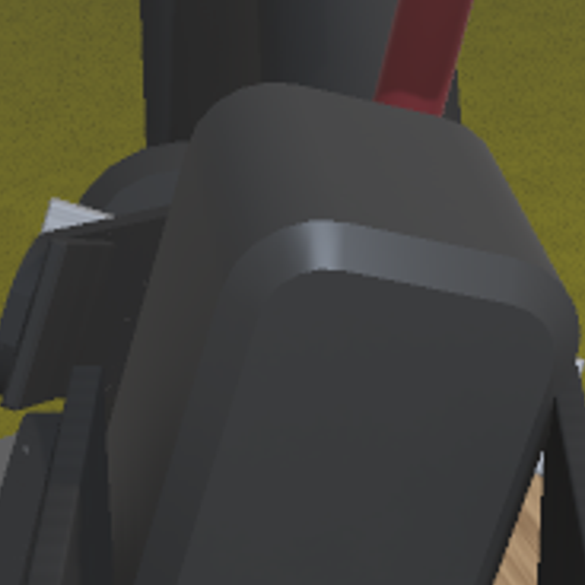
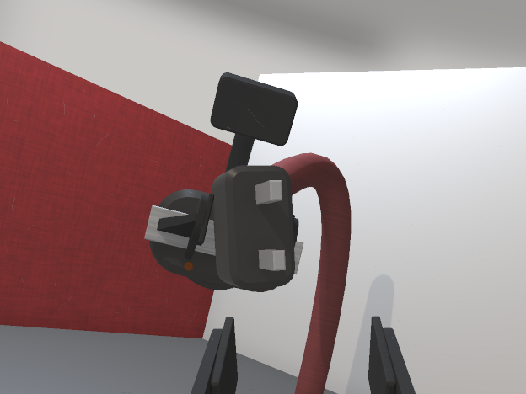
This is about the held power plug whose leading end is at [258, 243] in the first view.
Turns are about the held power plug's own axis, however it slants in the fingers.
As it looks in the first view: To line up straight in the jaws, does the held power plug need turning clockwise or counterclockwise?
counterclockwise
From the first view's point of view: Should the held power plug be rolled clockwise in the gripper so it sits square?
no
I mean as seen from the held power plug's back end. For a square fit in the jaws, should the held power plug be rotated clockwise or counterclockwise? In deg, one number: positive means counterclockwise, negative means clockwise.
16
